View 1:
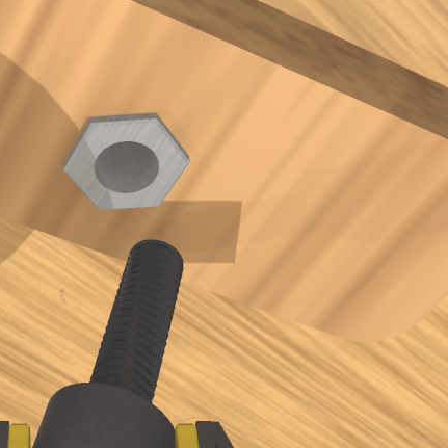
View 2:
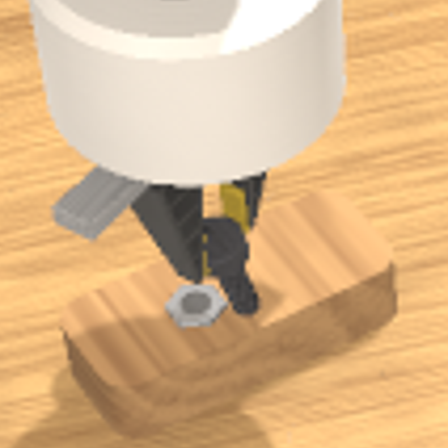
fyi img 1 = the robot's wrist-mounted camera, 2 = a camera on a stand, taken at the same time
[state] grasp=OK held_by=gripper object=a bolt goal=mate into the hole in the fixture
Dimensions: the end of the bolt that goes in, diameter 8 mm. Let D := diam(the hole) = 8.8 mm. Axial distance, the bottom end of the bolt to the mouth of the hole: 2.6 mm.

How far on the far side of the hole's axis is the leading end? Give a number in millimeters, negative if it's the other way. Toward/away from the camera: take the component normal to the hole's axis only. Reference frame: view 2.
-6.0
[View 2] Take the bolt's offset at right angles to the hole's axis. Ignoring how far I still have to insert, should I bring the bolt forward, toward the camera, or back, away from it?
I should bring it back.
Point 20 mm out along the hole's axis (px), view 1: [137, 276]
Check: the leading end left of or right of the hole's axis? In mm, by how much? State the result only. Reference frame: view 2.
Right, 13.7 mm
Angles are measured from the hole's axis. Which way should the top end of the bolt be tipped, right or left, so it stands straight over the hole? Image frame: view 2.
It should be tipped right.
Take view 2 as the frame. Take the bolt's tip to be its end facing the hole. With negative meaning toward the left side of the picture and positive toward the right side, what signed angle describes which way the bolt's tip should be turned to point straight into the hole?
-10°
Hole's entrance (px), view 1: [126, 167]
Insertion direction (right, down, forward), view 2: [0.02, 0.60, 0.80]
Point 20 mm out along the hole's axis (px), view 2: [186, 250]
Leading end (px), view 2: [246, 305]
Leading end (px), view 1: [156, 258]
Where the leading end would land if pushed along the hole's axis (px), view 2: [247, 311]
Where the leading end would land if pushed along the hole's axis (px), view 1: [155, 246]
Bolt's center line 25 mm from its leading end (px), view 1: [115, 411]
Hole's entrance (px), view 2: [195, 303]
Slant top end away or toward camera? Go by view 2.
away
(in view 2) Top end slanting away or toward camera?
toward
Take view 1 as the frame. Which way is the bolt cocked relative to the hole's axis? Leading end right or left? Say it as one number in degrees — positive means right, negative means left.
16
